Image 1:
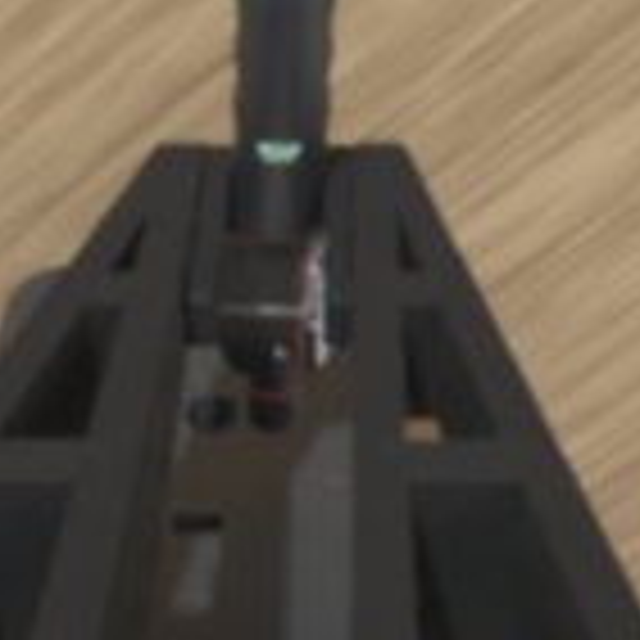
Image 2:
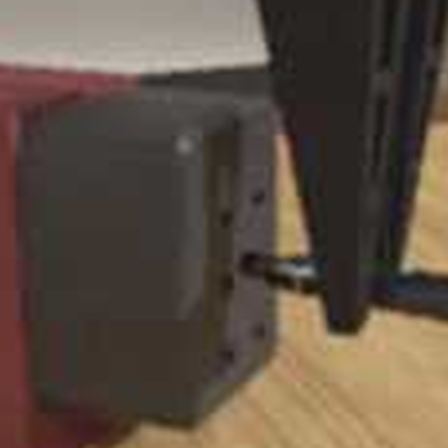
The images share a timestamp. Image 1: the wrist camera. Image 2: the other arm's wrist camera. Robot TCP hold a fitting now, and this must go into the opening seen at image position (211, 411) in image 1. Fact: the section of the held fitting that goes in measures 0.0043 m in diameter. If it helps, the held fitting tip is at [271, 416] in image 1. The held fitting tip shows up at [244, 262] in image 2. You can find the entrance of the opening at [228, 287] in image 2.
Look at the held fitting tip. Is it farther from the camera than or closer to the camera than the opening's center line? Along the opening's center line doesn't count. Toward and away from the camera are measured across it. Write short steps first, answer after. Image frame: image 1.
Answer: Image 1: tip at [271, 416], opening at [211, 411]
Image 2: tip at [244, 262], opening at [228, 287]
Let g be the gap along the axis, d the offset away from image 1's camera, and s the offset to the right in image 1
s ≈ 5.3 mm
In image 1 it looks -0.8 mm out along the axis: 0.75 g + 0.67 d - 0.02 s = -0.8
In image 2 it looks -4.4 mm across the axis (down is positive): 0.89 d + 0.45 s = -4.4
Solving: g = 5.9 mm, d = -7.6 mm
Answer: closer
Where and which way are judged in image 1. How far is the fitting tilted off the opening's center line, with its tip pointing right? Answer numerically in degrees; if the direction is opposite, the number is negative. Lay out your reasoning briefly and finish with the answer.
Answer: Tip at [271, 416]
30 mm back along its center line: [281, 107]
If it were straight, that would be at [264, 113]
The difference has a component of 17.7 px right
At about 12.43 px/mm, that's 17.7 / 12.43 = 1.4 mm
Its back end leans asin(1.4 / 30) = 3° that way, so its tip points left
Answer: -3
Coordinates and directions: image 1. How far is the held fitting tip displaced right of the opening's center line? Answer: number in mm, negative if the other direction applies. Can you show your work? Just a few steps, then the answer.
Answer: Tip at [271, 416], opening at [211, 411]
Gap along the axis ≈ 5.8 mm
Pushed straight in, it lands at [272, 470]
Its miss has a component of 58.9 px right
Scale that way ≈ 11.18 px/mm
Offset = 58.9 / 11.18 = 5.3 mm
Answer: +5.3
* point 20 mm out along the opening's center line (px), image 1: [204, 227]
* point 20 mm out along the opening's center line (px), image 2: [336, 302]
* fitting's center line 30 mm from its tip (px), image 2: [414, 292]
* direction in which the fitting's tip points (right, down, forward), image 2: [-0.93, -0.14, 0.34]
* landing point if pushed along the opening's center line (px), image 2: [212, 258]
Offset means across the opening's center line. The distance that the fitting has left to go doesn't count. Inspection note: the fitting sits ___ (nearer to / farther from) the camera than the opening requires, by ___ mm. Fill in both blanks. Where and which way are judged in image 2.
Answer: Nearer to, 8.1 mm
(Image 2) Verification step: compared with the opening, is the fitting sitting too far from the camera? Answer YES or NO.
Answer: NO
